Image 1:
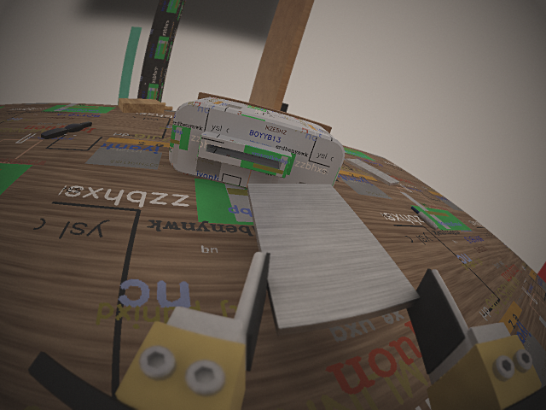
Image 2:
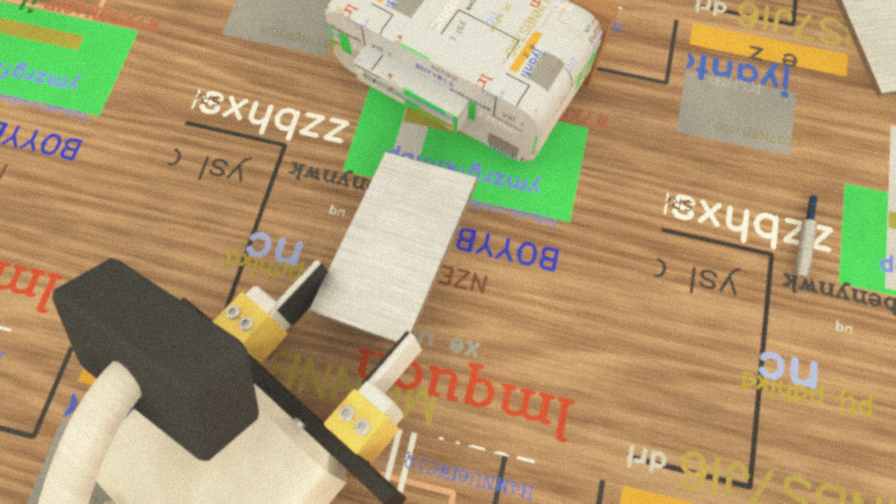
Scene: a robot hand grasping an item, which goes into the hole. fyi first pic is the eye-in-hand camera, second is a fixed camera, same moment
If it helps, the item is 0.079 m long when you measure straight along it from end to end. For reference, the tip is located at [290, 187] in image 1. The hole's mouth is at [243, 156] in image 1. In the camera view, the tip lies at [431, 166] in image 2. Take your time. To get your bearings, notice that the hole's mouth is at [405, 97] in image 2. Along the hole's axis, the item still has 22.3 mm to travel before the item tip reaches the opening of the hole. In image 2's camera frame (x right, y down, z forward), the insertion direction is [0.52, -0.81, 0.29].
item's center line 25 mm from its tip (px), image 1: [304, 212]
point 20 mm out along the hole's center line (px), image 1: [240, 167]
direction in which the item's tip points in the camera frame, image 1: [-0.18, -0.50, 0.85]
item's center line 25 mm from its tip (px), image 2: [409, 214]
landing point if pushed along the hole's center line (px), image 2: [456, 128]
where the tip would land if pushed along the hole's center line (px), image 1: [287, 172]
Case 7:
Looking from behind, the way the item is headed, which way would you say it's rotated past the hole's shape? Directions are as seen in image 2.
Counterclockwise.
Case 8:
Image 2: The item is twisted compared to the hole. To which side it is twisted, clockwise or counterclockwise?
Counterclockwise
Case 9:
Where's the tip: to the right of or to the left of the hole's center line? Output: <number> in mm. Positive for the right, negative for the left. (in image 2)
27
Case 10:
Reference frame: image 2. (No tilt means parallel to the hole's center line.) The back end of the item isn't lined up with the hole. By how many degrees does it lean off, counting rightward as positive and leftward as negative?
+8.9°
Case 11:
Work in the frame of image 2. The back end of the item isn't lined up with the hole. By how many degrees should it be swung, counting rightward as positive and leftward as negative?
-8.9°
